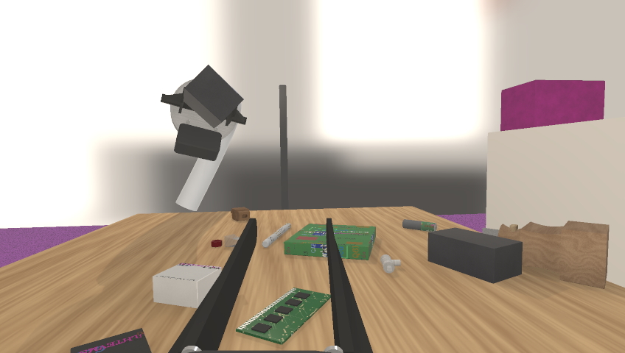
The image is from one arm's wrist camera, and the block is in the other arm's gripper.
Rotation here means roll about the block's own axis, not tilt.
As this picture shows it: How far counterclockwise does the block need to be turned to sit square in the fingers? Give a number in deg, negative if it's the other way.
28.9

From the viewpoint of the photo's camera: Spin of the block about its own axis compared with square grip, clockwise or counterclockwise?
Clockwise

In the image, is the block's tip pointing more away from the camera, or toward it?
Toward

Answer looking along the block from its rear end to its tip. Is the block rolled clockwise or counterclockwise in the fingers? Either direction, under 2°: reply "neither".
Counterclockwise

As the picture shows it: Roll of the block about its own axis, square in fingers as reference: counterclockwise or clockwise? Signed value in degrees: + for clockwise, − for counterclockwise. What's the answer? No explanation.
28.9
